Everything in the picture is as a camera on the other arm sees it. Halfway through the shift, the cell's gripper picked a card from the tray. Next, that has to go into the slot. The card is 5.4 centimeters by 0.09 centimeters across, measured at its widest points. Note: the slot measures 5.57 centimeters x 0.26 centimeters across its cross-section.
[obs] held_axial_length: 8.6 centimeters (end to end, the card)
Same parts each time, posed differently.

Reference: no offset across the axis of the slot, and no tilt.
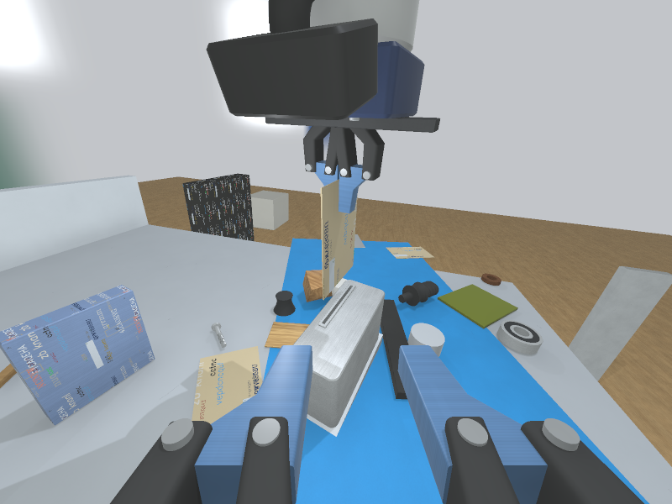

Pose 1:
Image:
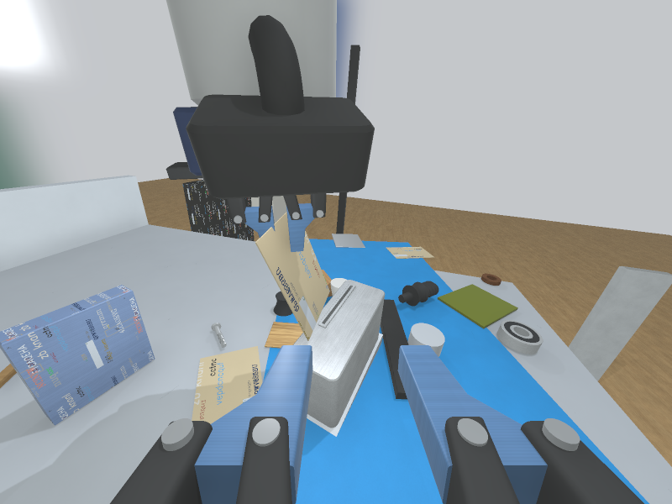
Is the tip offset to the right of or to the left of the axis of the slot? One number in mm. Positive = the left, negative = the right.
16.1
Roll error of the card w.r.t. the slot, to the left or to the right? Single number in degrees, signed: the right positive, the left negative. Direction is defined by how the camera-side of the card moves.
12
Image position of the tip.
(320, 313)
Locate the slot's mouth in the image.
(338, 302)
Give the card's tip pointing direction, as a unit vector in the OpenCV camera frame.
[0.29, 0.83, 0.48]
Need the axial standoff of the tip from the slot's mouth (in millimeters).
4.4 mm

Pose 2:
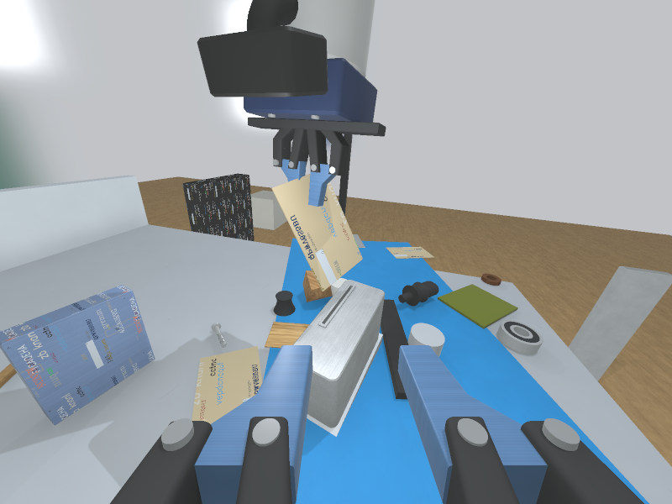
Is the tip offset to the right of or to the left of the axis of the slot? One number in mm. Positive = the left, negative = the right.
-4.0
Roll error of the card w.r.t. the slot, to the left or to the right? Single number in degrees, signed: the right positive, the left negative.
-14
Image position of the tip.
(344, 274)
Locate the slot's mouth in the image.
(338, 302)
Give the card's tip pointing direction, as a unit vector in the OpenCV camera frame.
[0.40, 0.88, 0.24]
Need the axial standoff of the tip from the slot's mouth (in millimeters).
28.8 mm

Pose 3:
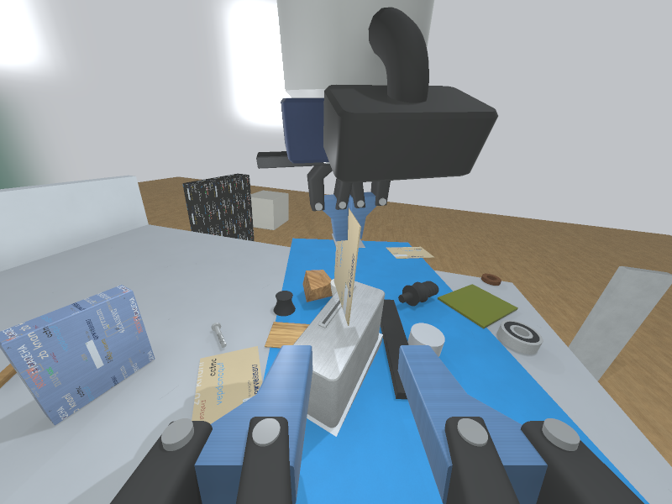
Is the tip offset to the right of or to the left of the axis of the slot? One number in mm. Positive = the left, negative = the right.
-1.5
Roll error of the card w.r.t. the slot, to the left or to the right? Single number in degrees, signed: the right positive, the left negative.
40
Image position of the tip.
(340, 301)
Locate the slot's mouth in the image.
(338, 302)
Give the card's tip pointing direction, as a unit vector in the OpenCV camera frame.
[-0.05, 0.84, 0.54]
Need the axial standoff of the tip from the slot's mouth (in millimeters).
6.7 mm

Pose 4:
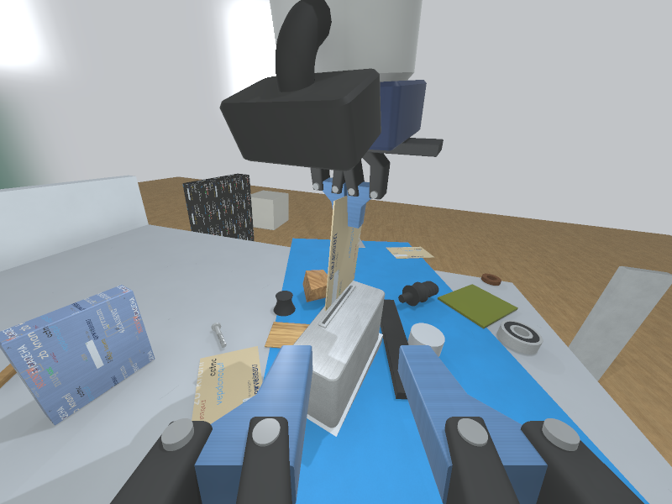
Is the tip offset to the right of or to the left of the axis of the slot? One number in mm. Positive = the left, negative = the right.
-1.6
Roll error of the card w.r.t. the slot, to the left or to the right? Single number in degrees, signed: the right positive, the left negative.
0
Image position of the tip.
(340, 293)
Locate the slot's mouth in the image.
(338, 302)
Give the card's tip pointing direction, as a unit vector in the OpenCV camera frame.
[-0.08, 0.89, 0.45]
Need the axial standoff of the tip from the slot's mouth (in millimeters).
13.5 mm

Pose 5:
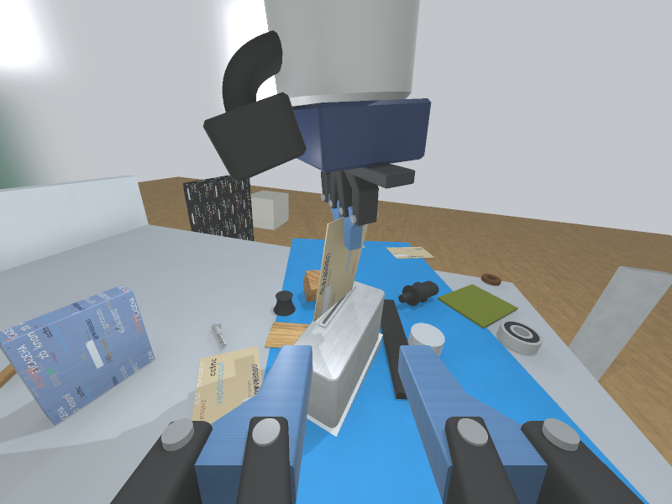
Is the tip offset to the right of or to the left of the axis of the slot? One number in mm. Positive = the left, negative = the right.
4.0
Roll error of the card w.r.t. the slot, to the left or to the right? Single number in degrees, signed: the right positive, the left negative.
-9
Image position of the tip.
(334, 304)
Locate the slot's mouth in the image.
(338, 302)
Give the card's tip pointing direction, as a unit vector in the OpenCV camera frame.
[-0.15, 0.83, 0.53]
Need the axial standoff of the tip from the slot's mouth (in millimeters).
4.3 mm

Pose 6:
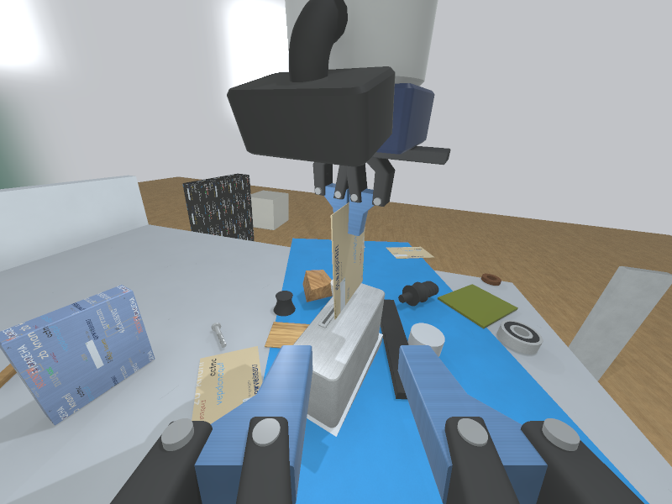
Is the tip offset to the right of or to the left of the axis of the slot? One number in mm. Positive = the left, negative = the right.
-9.5
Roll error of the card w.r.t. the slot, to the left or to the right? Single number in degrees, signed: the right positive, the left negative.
0
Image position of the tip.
(349, 298)
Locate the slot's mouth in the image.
(338, 302)
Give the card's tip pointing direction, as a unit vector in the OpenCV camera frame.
[0.02, 0.86, 0.51]
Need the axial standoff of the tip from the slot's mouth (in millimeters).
10.8 mm

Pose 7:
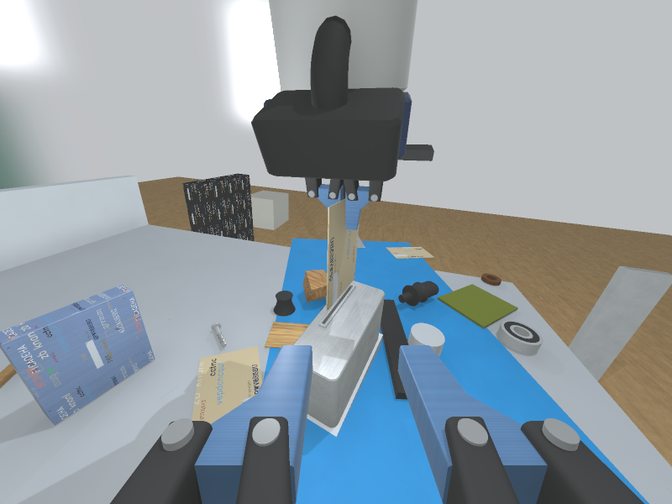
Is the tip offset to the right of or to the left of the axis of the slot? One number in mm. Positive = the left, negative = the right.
-2.4
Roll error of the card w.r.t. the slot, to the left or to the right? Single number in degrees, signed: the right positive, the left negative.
0
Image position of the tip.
(341, 293)
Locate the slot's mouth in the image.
(338, 302)
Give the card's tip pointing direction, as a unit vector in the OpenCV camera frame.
[-0.03, 0.89, 0.46]
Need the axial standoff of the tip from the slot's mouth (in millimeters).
8.3 mm
